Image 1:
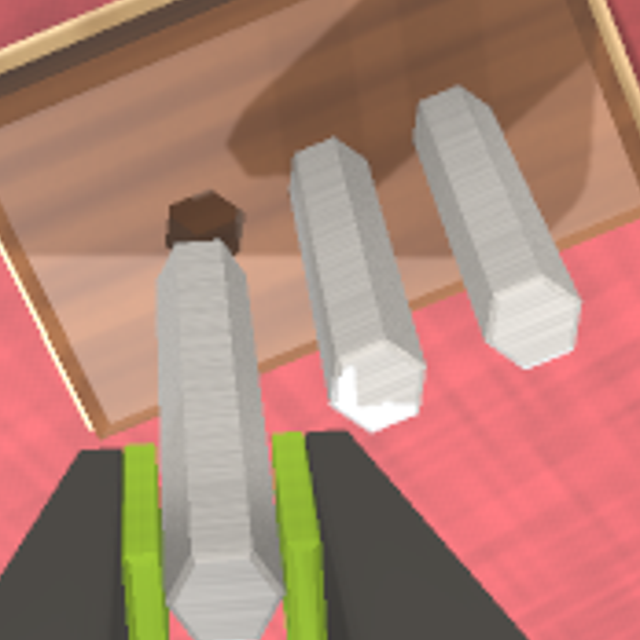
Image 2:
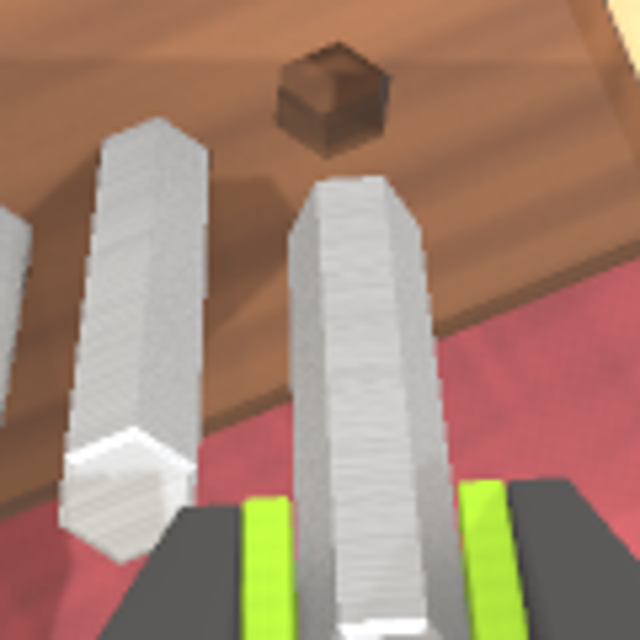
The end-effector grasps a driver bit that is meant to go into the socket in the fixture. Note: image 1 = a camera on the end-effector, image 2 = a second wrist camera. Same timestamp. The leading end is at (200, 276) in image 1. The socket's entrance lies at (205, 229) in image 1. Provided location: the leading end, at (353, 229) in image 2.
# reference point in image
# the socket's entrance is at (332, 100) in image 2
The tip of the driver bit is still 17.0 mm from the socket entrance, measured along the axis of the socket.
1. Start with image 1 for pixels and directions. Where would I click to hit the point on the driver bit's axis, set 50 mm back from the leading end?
(222, 556)
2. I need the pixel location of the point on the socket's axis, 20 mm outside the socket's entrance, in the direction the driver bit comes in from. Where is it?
(211, 311)
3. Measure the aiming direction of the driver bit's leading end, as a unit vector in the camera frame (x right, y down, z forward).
[-0.08, -0.32, 0.94]
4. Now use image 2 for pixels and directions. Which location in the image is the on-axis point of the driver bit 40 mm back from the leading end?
(376, 531)
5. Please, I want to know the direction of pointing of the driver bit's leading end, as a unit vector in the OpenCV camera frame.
[-0.08, -0.32, 0.94]
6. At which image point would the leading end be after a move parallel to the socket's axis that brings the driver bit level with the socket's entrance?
(346, 131)
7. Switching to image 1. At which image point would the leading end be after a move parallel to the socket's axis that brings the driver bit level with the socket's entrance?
(195, 208)
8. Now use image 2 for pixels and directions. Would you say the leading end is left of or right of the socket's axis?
Right
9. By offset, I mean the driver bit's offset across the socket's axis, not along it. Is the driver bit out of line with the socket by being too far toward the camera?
No
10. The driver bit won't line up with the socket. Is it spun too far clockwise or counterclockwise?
It's spun 19° too far clockwise.
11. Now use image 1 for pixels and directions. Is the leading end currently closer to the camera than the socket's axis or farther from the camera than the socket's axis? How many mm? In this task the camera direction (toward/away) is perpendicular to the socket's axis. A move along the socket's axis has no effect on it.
Closer, 2.1 mm
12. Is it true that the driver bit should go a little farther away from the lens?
Yes
